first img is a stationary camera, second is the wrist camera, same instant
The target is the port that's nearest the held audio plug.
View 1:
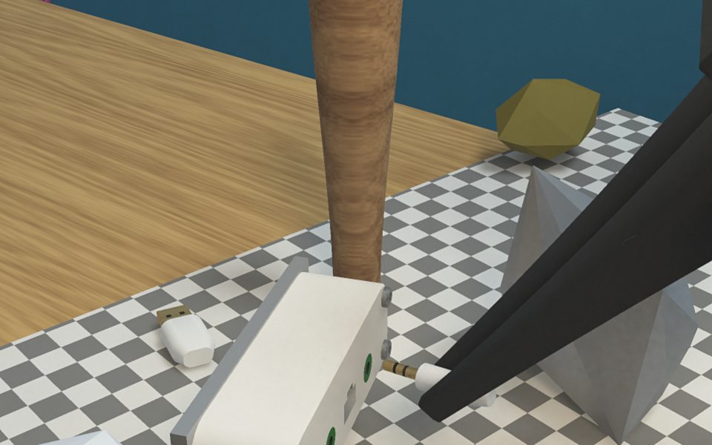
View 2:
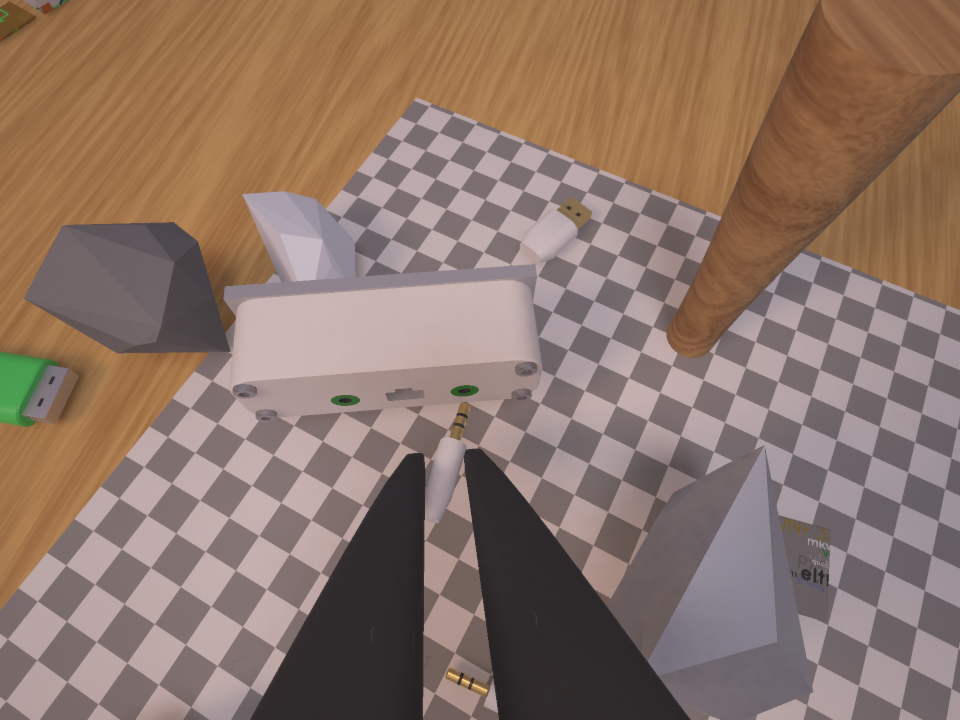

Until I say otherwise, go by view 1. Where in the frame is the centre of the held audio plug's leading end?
(384, 364)
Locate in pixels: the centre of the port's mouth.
(367, 367)
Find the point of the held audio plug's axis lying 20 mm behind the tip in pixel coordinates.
(439, 381)
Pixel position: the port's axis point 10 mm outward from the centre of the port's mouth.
(399, 373)
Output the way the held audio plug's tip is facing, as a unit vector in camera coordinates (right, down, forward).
[-0.80, -0.18, 0.57]
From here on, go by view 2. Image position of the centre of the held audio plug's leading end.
(465, 403)
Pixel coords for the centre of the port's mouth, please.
(464, 390)
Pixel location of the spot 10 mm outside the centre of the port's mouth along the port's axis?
(467, 420)
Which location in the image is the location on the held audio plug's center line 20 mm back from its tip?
(447, 462)
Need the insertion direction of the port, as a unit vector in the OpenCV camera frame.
[-0.09, -0.90, 0.43]
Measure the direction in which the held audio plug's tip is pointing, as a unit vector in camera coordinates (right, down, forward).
[0.26, -0.82, 0.51]
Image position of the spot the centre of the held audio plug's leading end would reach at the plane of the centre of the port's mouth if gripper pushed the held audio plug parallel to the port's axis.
(464, 387)
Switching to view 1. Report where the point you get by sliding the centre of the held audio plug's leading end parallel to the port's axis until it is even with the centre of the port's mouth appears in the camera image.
(367, 361)
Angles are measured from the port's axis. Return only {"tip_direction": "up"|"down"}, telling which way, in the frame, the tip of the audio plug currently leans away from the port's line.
{"tip_direction": "up"}
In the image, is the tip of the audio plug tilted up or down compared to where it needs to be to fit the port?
up
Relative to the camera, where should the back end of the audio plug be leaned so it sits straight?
Away from the camera
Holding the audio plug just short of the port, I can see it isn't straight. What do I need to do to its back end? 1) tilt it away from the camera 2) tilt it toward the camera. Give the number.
1
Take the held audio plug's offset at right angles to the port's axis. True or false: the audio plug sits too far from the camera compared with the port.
False
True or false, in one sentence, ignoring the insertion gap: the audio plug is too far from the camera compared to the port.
False, it is not too far from the camera.
